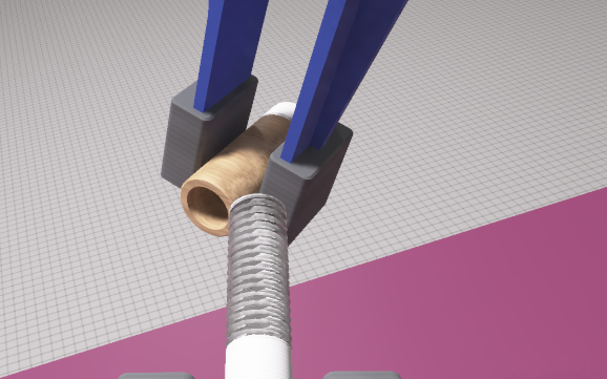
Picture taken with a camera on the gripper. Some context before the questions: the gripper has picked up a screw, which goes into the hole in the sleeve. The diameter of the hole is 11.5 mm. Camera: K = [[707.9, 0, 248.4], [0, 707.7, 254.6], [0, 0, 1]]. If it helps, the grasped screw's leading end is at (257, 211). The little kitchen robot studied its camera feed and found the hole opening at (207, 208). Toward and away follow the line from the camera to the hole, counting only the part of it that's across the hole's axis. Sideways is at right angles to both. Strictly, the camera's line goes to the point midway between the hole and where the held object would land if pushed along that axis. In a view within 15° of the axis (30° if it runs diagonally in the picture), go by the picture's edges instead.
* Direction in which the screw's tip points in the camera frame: [0.00, -0.81, 0.59]
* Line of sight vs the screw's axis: 50.2°
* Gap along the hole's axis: 23.1 mm
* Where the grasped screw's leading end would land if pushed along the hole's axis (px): (320, 148)

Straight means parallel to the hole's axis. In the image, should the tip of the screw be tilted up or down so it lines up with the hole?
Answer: down

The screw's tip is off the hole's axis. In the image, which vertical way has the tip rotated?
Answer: Up

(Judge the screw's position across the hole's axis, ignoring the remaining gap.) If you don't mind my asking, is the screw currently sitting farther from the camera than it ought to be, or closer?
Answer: closer

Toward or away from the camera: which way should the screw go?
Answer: Away from the camera

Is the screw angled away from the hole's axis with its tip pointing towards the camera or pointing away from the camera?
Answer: Away

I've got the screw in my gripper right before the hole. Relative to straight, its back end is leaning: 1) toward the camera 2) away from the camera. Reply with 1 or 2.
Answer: 1
